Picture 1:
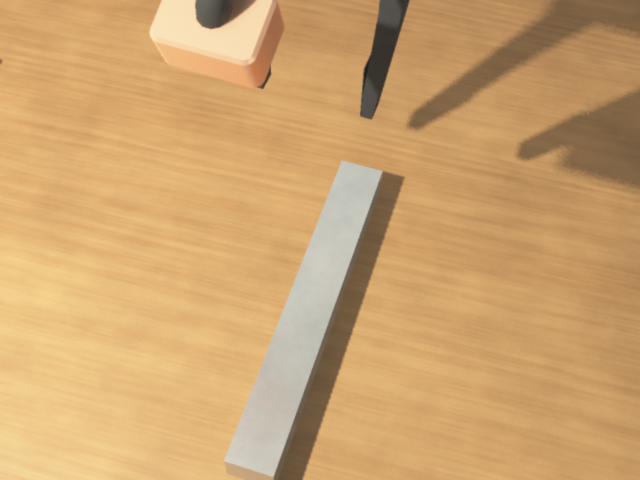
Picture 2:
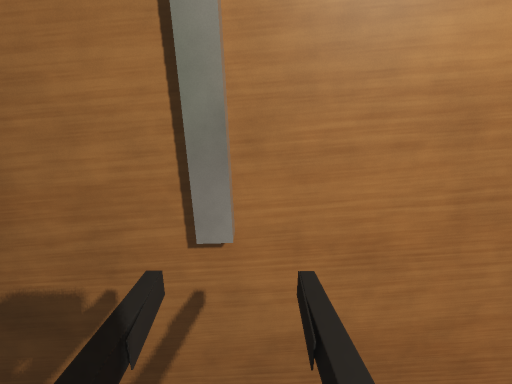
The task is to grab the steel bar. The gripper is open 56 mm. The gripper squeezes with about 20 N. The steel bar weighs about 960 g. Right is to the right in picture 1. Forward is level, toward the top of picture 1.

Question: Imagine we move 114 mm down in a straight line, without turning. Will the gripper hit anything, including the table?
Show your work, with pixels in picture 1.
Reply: Path of the gripper's tip: (314, 95) to (313, 214)
Height above the table: 118 mm to 4 mm
After 98 mm, a finger hits the steel bar at (358, 205).
Answer: Yes.
